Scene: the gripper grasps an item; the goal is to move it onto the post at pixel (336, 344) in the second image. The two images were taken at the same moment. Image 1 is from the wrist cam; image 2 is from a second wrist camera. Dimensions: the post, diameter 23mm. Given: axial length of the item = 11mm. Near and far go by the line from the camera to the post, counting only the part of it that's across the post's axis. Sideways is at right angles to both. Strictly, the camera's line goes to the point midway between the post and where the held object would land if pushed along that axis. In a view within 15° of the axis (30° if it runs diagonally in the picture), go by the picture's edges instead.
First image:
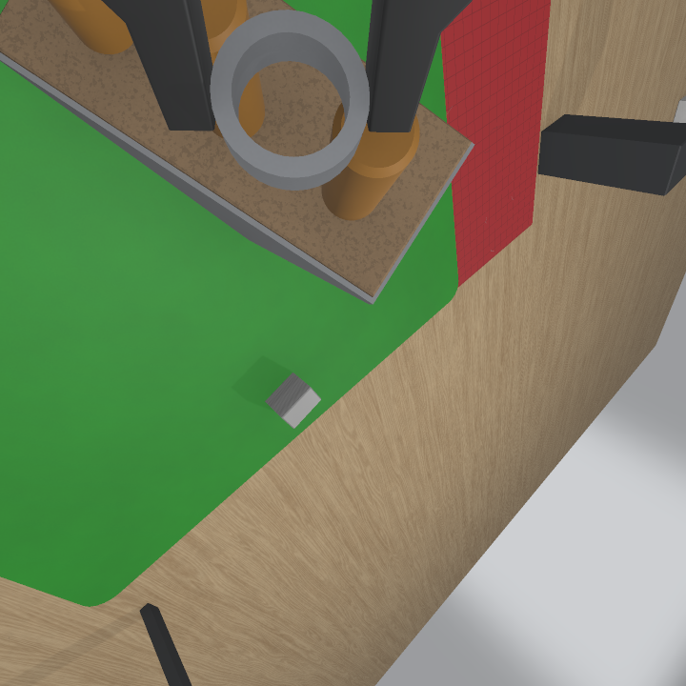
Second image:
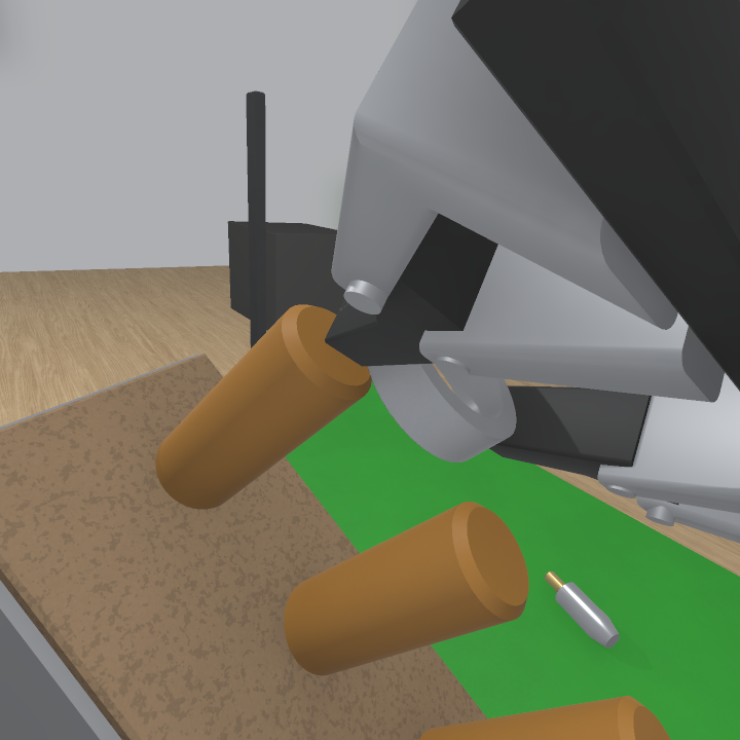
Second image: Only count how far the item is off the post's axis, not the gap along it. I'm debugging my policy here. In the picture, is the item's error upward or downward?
Downward
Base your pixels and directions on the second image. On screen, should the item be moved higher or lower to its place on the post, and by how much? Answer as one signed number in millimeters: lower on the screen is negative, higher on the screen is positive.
+18.6 mm
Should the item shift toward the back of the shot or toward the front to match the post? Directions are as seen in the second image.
Toward the front
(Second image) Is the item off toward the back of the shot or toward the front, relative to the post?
Toward the back
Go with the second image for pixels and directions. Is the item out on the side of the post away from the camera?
Yes
